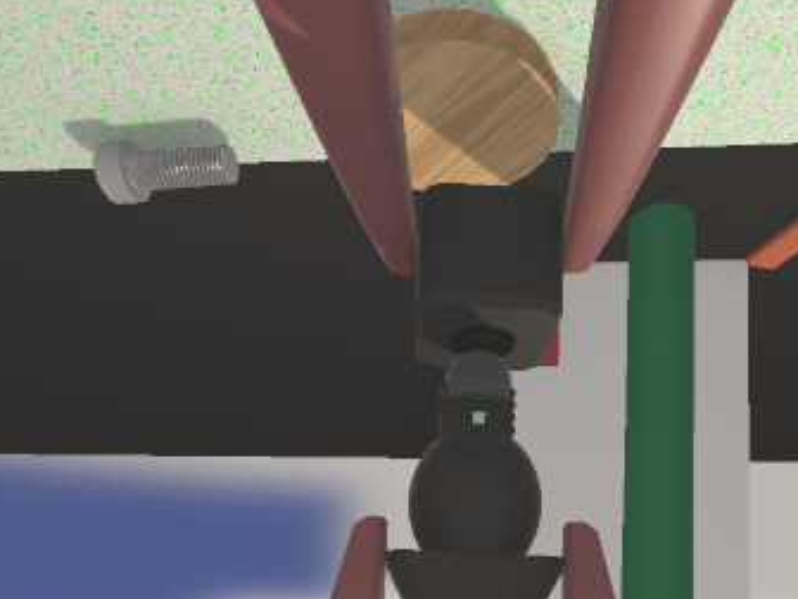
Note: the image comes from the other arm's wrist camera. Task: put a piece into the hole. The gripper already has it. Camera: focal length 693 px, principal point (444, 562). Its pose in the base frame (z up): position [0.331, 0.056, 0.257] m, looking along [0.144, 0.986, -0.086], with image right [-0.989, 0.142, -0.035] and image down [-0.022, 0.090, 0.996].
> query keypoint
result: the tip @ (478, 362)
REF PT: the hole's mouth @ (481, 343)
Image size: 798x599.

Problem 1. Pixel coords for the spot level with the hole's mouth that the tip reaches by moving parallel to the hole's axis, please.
(479, 349)
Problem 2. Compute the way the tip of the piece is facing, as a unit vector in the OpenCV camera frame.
[0.03, -0.99, 0.17]
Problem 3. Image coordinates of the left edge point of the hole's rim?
(447, 342)
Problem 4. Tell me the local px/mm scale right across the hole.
4.9
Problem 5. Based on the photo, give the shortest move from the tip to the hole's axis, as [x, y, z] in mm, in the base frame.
[-0.8, -2.6, -0.2]
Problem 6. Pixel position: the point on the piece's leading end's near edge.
(479, 350)
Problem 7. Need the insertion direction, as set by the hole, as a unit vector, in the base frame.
[0.01, 0.08, -1.00]
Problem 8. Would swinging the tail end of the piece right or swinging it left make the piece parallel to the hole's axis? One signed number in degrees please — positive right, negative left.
0
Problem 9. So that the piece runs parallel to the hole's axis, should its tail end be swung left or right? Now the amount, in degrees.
0°
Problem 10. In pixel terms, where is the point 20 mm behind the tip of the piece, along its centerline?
(476, 455)
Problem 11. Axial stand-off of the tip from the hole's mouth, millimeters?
2.9 mm
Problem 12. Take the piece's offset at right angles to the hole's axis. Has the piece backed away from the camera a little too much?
Yes
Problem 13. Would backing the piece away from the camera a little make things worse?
Yes
